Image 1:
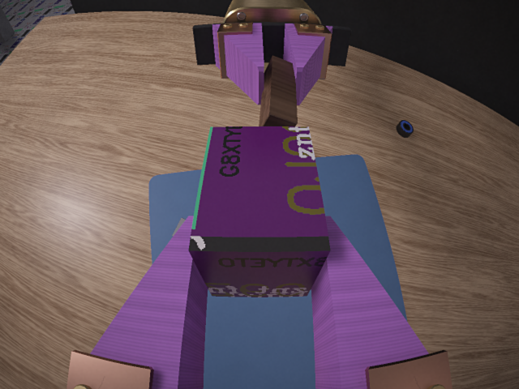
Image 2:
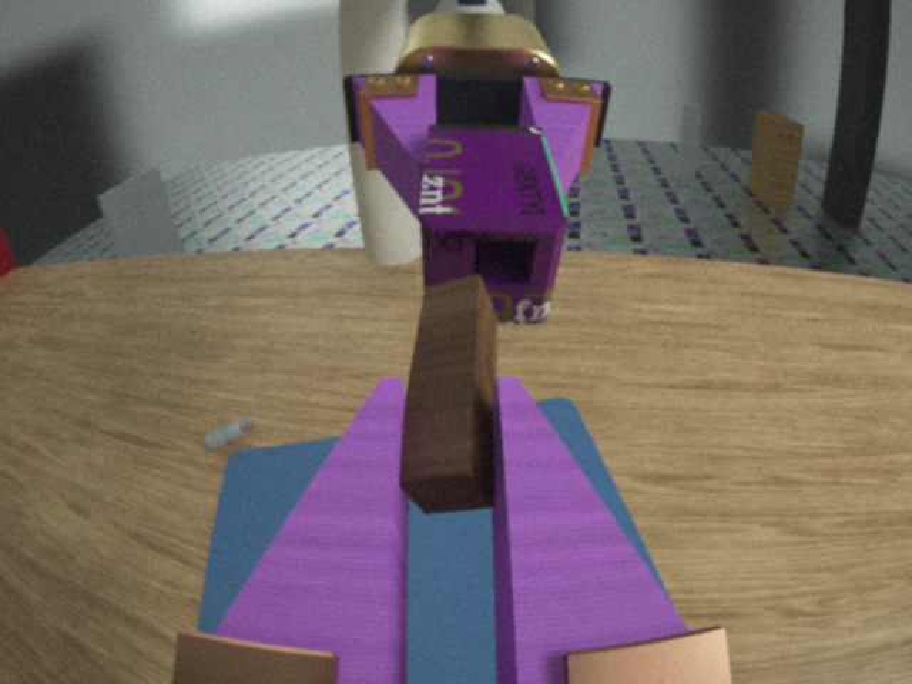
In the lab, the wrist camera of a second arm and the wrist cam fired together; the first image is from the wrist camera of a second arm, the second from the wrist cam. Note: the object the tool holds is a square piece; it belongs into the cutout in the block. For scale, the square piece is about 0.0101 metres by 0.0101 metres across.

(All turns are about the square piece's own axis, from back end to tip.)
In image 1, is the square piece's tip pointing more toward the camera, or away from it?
Toward

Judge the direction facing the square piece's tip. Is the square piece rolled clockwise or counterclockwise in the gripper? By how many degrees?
21° clockwise
